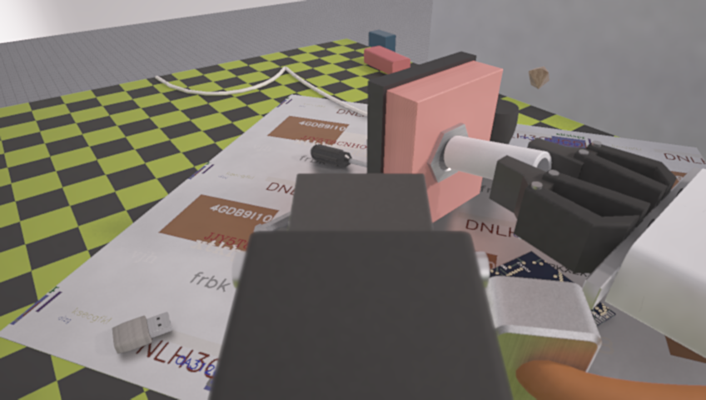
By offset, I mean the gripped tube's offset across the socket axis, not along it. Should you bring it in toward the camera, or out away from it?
Out away from it

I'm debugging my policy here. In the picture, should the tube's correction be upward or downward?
Downward

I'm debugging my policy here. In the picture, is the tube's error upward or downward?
Upward

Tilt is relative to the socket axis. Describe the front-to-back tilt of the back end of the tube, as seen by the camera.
Leaning toward the camera

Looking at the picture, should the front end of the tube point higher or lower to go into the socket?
higher

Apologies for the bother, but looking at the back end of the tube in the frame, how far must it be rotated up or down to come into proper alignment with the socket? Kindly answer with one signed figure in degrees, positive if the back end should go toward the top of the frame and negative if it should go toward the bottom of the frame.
-9°
